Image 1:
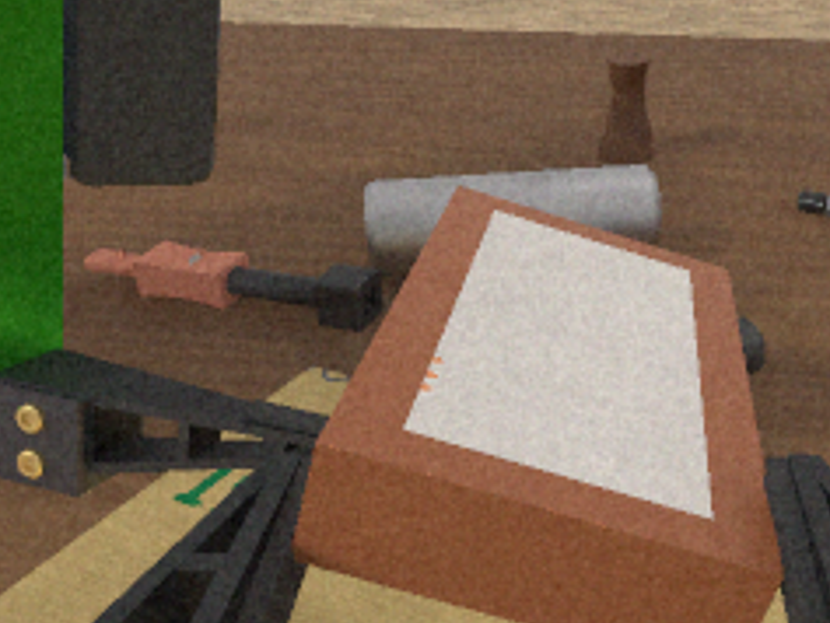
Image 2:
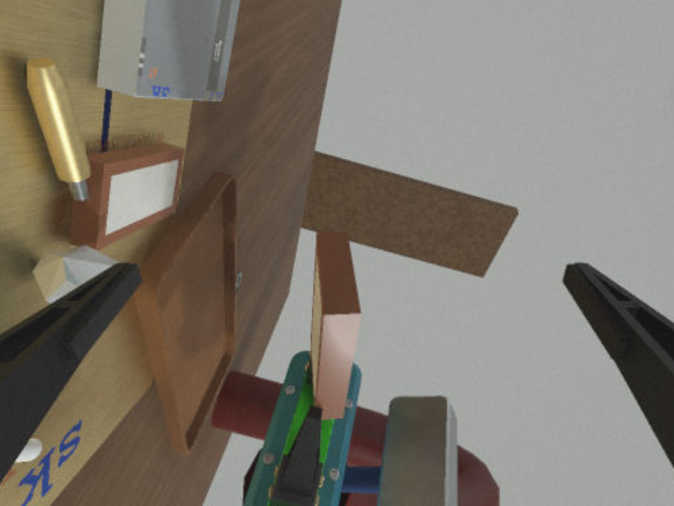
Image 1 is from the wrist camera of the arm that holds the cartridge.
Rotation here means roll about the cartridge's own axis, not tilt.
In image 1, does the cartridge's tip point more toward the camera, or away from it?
away

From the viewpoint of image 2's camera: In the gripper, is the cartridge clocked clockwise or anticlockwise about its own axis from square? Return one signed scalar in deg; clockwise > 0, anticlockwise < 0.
-17

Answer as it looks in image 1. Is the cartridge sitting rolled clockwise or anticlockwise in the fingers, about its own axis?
clockwise
